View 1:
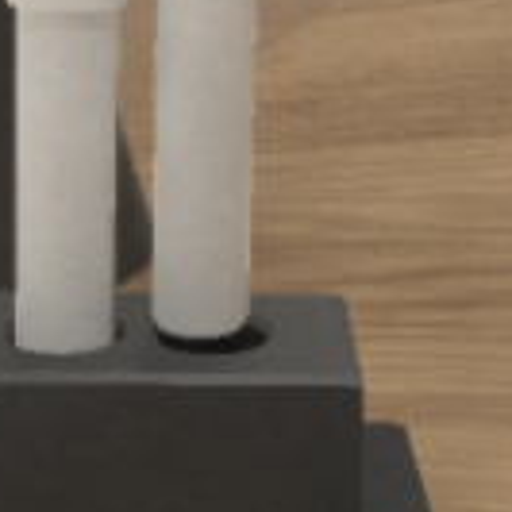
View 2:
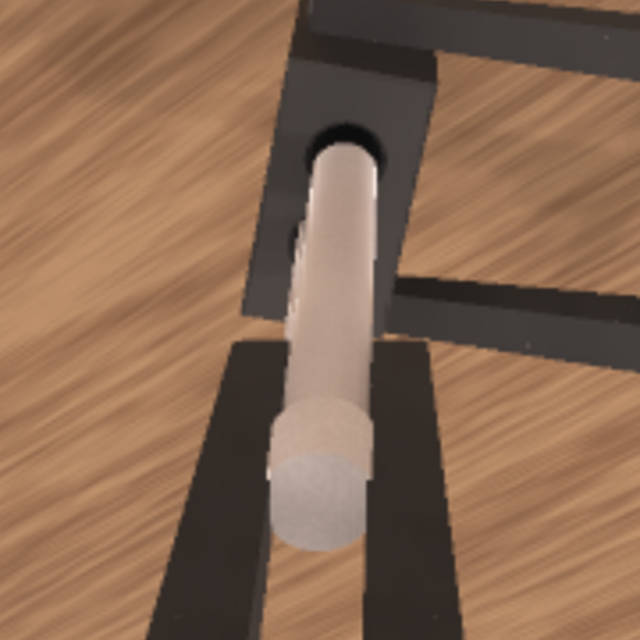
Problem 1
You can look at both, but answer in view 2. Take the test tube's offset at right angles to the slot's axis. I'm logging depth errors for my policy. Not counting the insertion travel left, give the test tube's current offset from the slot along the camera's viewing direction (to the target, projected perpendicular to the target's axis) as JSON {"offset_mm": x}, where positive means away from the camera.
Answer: {"offset_mm": 1.2}
